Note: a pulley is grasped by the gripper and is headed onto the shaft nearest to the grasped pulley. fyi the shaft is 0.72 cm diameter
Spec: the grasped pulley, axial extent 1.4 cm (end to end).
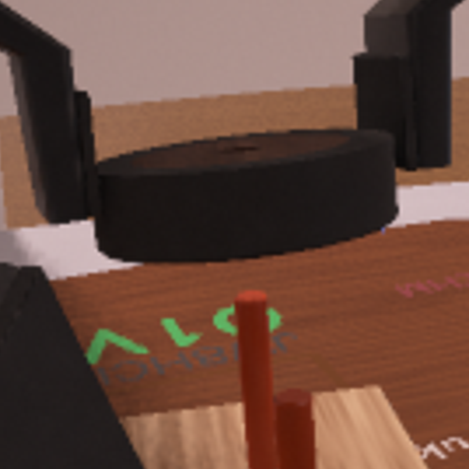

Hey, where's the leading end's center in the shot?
(247, 231)
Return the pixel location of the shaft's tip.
(292, 395)
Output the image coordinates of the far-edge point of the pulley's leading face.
(249, 207)
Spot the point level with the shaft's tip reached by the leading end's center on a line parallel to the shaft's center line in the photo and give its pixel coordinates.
(258, 397)
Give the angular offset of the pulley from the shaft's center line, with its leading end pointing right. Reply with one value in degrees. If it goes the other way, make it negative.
3.0
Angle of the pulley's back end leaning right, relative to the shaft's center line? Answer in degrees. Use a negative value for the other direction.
-3.0
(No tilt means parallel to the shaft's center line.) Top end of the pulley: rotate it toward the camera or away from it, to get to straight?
Toward
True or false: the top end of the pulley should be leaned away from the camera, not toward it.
False
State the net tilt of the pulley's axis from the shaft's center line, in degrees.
7.7°
